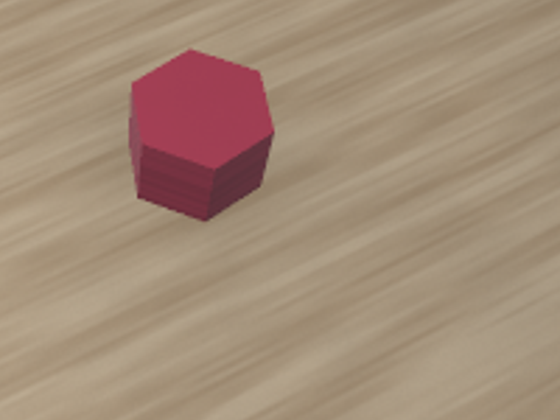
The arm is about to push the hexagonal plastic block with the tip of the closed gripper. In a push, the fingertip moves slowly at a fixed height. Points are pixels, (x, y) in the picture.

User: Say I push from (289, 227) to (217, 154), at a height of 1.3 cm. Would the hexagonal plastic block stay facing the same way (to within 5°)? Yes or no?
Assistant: Yes
